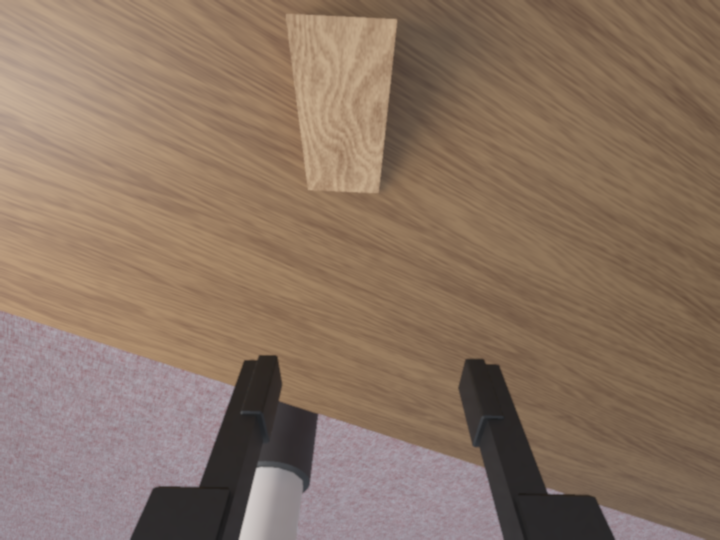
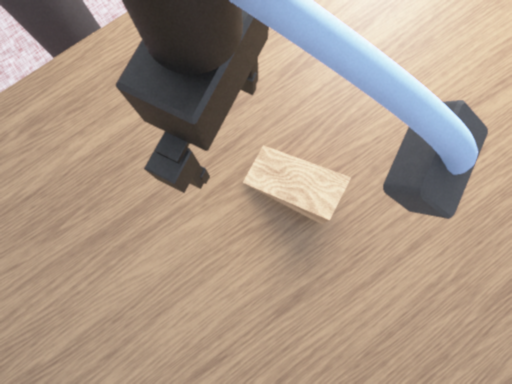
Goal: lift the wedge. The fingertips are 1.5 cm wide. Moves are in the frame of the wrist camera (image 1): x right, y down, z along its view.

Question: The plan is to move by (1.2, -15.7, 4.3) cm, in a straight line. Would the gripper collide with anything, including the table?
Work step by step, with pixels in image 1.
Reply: Path of the gripper's tip: (370, 371) to (392, 34)
Height above the table: 14.1 cm to 1.7 cm
After 13.4 cm, a finger hits the wedge at (314, 60).
Answer: Yes
